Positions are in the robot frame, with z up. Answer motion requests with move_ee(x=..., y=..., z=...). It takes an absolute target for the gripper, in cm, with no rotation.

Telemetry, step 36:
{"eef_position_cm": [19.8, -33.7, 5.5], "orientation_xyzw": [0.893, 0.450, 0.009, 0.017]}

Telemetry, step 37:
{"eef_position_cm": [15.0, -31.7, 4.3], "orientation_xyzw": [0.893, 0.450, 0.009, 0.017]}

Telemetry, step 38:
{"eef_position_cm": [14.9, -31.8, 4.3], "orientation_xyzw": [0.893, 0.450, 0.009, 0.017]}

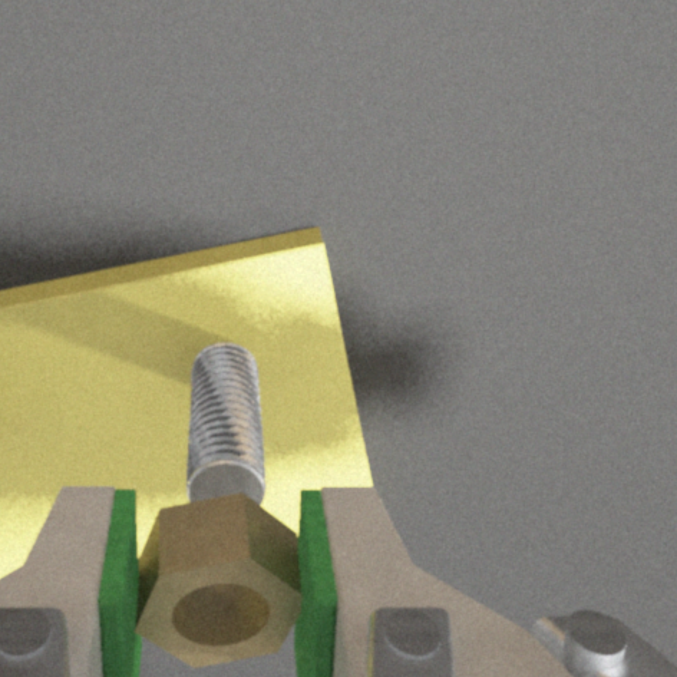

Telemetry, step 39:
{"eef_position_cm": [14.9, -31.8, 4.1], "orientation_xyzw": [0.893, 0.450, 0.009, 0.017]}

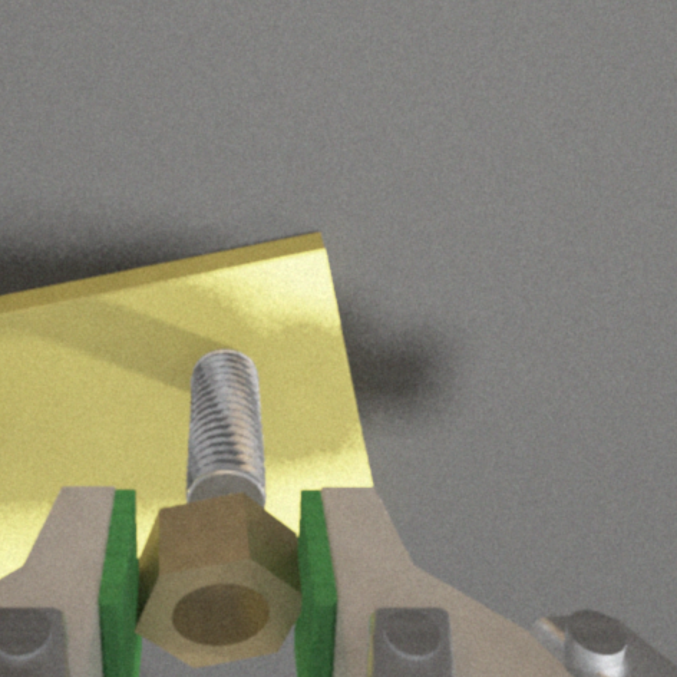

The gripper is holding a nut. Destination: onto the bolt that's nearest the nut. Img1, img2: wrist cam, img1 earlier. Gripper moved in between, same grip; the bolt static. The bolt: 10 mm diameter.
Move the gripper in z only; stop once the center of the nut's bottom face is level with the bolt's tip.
move_ee(x=14.9, y=-31.8, z=3.4)

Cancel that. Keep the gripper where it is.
move_ee(x=14.9, y=-31.8, z=4.1)

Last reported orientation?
[0.893, 0.450, 0.009, 0.017]

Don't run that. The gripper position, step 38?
[14.9, -31.8, 4.3]
